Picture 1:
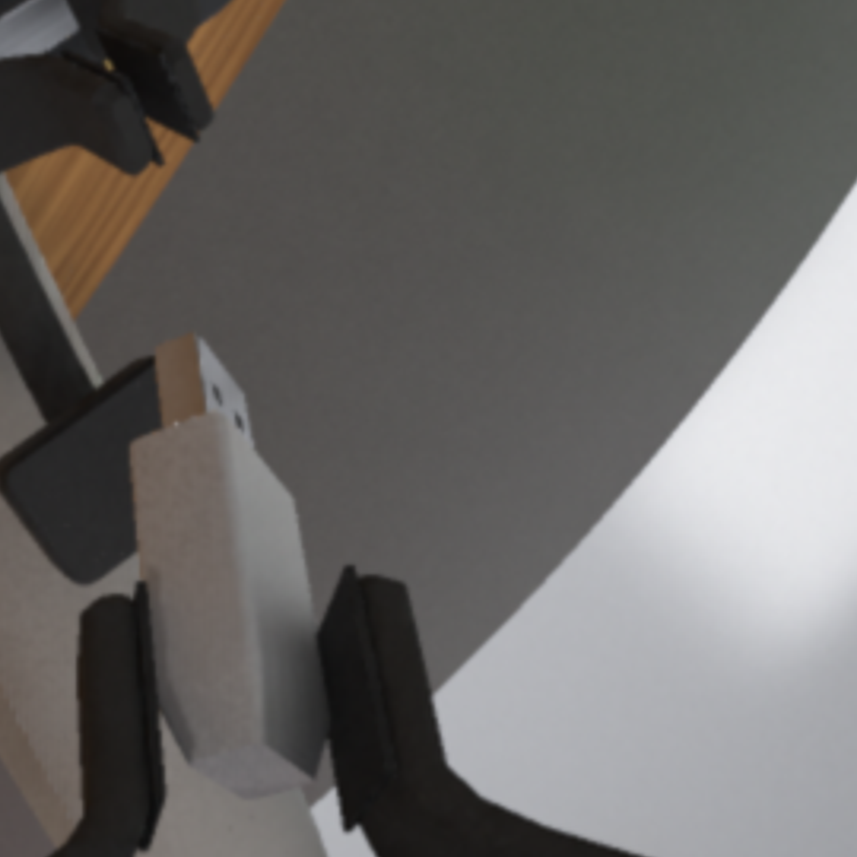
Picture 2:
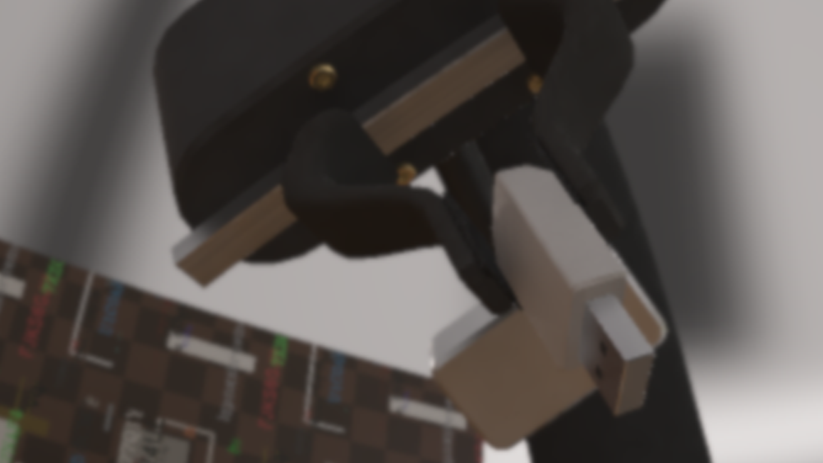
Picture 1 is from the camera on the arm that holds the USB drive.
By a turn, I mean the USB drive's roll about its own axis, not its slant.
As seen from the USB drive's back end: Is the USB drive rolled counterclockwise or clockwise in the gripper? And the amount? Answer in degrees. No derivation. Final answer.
30° counterclockwise
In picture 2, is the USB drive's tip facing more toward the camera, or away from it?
toward
